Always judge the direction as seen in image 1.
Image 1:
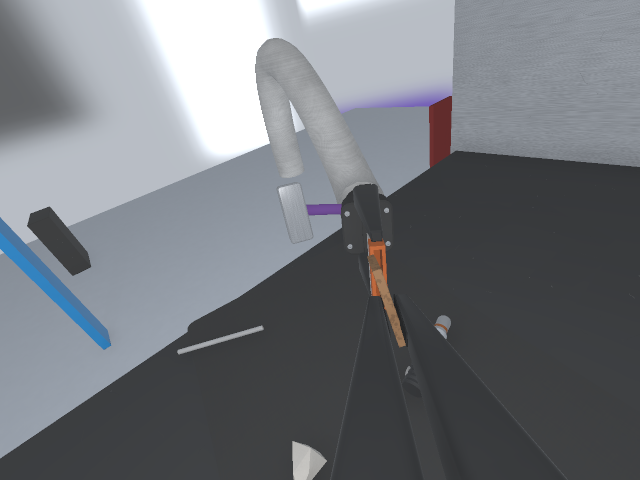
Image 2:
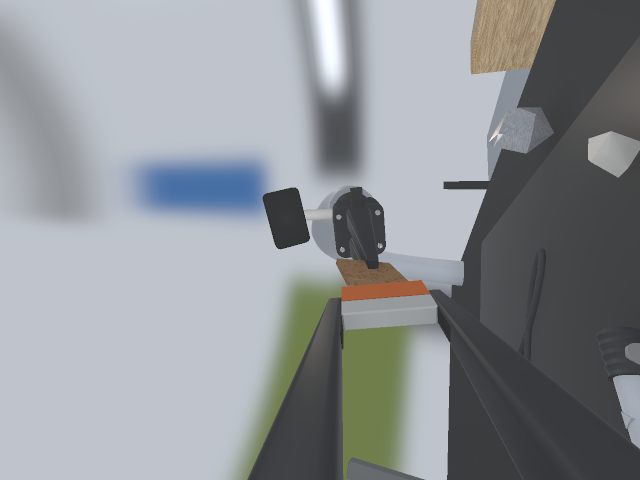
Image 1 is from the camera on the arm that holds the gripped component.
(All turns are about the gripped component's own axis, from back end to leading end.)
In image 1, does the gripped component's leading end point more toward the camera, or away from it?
Away

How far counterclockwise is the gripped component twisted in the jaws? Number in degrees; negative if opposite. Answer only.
+15

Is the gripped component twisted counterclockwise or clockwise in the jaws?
Counterclockwise
